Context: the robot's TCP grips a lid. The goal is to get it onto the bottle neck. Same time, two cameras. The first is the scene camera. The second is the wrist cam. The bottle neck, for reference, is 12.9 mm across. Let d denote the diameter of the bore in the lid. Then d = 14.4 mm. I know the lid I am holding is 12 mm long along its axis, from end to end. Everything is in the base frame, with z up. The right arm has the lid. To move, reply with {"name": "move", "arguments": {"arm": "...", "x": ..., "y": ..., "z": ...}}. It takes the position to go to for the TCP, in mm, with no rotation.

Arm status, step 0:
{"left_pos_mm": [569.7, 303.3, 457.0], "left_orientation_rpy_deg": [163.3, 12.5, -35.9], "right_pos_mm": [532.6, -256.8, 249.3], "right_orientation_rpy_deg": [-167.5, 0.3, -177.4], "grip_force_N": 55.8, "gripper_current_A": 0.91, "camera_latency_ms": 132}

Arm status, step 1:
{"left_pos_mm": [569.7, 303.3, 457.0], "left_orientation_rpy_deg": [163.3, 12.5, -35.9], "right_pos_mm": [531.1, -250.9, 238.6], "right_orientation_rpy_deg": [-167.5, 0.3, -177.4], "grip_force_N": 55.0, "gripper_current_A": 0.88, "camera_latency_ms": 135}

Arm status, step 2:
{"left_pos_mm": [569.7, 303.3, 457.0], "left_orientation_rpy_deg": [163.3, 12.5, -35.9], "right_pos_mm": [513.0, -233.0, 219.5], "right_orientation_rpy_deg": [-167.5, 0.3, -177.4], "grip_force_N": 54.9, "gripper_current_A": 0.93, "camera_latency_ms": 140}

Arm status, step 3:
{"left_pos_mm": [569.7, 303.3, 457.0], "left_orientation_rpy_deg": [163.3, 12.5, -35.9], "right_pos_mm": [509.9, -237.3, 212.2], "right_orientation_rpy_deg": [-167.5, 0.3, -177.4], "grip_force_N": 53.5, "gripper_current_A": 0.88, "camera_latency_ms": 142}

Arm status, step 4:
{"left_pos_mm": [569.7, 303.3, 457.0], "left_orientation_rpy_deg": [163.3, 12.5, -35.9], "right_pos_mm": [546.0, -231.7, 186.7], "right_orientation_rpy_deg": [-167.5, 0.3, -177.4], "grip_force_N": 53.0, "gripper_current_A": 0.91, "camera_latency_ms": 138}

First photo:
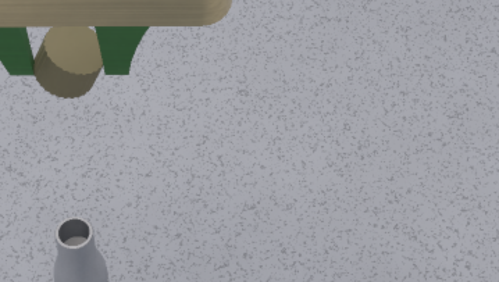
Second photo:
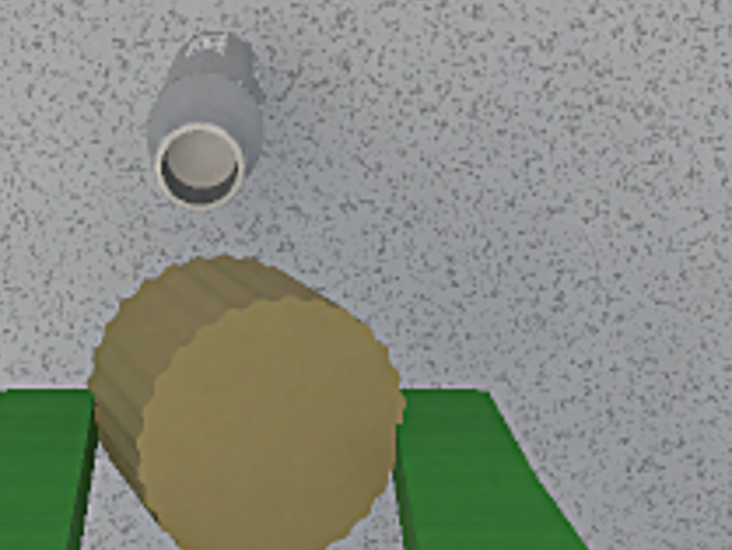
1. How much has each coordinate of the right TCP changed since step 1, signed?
[14.9, 19.2, -51.9]
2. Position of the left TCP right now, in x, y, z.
[569.7, 303.3, 457.0]
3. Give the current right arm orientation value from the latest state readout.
[-167.5, 0.3, -177.4]
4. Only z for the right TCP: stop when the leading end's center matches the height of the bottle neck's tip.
{"name": "move", "arguments": {"arm": "right", "x": 546.0, "y": -231.7, "z": 99.1}}
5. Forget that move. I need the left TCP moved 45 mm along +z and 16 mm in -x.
{"name": "move", "arguments": {"arm": "left", "x": 553.7, "y": 303.3, "z": 502.0}}
